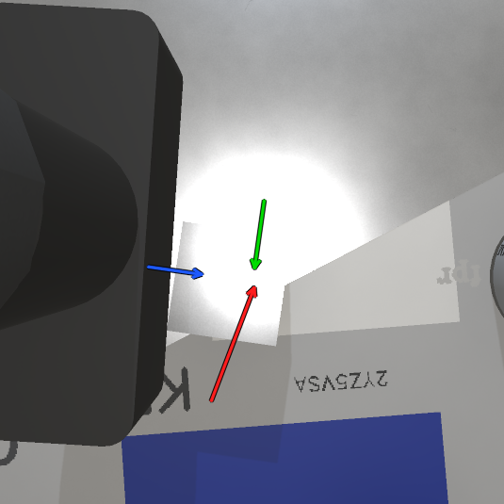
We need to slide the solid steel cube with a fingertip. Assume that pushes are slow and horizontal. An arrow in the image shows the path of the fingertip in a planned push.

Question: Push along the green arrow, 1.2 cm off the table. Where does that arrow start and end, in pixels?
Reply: From (264, 200) to (254, 267)

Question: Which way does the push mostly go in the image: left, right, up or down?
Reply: down

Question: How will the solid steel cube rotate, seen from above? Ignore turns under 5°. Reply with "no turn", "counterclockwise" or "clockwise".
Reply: clockwise
